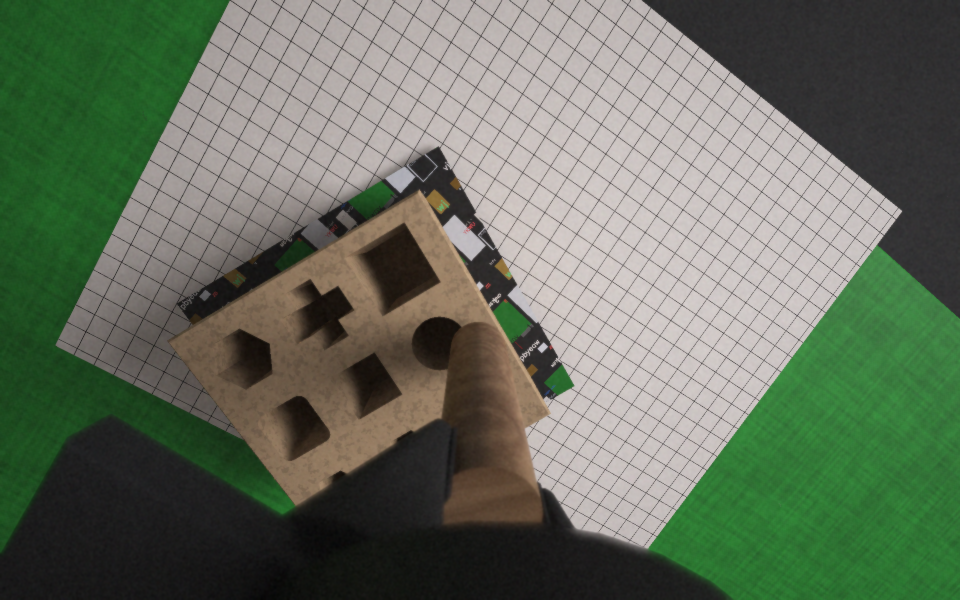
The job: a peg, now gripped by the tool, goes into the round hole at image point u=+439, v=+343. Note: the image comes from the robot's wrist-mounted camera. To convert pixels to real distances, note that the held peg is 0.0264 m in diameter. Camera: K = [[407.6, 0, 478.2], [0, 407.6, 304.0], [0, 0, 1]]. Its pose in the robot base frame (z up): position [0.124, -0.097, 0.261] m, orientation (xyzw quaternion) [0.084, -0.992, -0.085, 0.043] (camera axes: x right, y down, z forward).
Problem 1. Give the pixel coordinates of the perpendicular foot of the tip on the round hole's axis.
[439, 348]

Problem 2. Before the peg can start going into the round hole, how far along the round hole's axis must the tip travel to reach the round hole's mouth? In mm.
8 mm

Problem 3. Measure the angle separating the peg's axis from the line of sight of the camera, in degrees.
21

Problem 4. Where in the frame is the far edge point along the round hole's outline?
[442, 370]

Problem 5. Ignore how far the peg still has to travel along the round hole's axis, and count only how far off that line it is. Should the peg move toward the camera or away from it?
toward

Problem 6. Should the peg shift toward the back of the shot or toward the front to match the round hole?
Toward the front

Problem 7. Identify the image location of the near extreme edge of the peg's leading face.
[476, 321]

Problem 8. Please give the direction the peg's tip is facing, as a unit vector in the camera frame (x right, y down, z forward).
[-0.02, -0.27, 0.96]

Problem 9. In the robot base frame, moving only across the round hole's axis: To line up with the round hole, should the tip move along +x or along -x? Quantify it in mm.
19 mm +x

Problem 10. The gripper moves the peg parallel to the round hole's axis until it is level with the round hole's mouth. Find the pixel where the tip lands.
[477, 343]

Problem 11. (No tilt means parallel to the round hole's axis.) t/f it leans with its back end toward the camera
false

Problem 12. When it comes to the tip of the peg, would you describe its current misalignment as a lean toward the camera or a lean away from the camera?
Toward

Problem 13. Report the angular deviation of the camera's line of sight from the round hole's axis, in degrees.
16

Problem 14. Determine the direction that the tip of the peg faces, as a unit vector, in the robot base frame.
[-0.04, -0.10, -0.99]

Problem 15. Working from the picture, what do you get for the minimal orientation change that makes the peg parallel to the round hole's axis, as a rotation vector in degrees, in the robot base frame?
[6, -2, 0]

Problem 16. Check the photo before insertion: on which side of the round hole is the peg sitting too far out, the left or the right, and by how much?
The right, 19 mm

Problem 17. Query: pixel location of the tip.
[478, 347]

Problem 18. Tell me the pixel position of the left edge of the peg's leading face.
[451, 349]

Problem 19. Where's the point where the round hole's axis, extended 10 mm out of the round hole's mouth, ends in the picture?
[439, 349]

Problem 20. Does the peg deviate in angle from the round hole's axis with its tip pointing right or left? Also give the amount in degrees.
3 degrees right

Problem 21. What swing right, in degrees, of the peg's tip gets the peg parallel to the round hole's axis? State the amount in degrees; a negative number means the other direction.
-3
